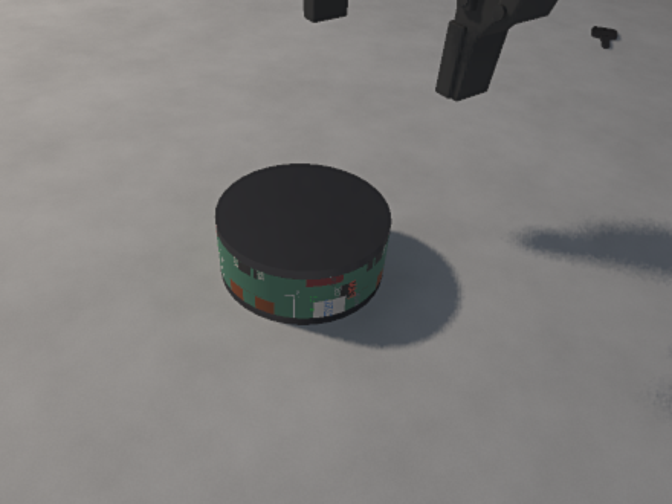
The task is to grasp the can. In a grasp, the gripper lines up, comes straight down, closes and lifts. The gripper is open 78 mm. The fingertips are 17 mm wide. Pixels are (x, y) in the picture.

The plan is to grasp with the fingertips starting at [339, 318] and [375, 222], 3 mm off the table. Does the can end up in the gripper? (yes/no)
no
